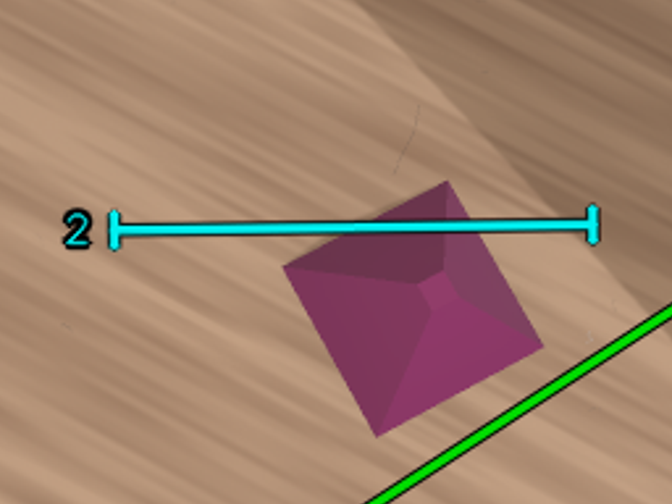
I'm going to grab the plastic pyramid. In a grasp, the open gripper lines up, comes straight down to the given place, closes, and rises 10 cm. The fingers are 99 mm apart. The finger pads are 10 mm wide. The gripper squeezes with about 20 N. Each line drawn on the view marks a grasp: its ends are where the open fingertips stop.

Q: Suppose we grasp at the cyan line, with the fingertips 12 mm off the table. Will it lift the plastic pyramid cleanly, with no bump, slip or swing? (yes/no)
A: no
